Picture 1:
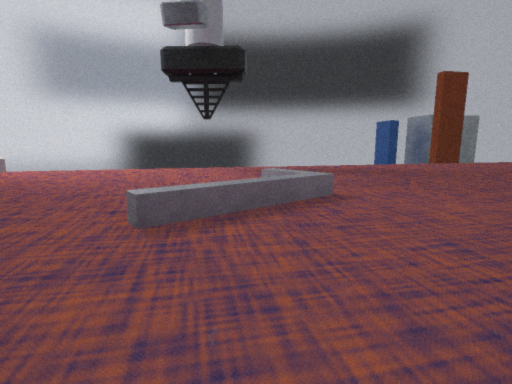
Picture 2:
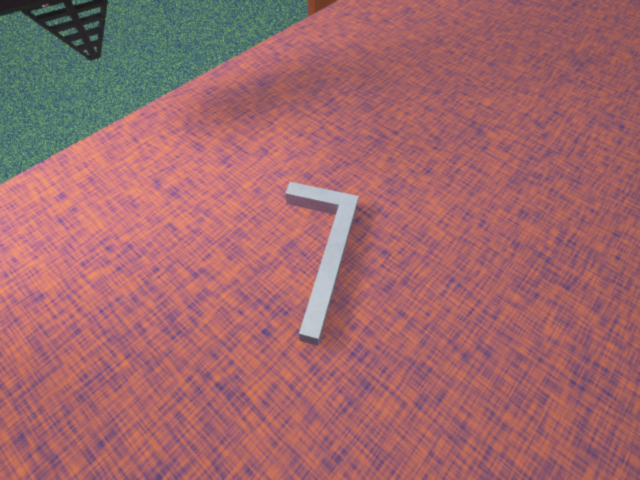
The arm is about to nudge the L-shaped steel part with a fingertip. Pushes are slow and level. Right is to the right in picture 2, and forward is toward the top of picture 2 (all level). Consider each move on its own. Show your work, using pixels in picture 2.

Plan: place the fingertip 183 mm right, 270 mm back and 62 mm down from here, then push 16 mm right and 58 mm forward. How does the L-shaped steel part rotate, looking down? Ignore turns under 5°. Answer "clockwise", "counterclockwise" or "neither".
Center of mass: (326, 243)
Path: (283, 378) to (308, 298)
The line of the push goes through the center of mass.
That leaves almost no lever to turn it.
Answer: neither

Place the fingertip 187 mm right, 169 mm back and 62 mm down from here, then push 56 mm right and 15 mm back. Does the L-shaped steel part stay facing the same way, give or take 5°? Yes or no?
Center of mass: (326, 243)
Path: (294, 251) to (364, 267)
Looking along the push, its line passes 16 mm right of the center of mass.
Pushing on the right turns it counterclockwise.
Answer: No

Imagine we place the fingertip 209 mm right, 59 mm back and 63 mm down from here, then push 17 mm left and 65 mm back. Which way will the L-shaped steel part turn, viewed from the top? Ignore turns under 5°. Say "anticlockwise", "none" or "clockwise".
Center of mass: (326, 243)
Path: (321, 156) to (301, 208)
Looking along the push, its line passes 30 mm right of the center of mass.
Pushing on the right turns it counterclockwise.
Answer: anticlockwise
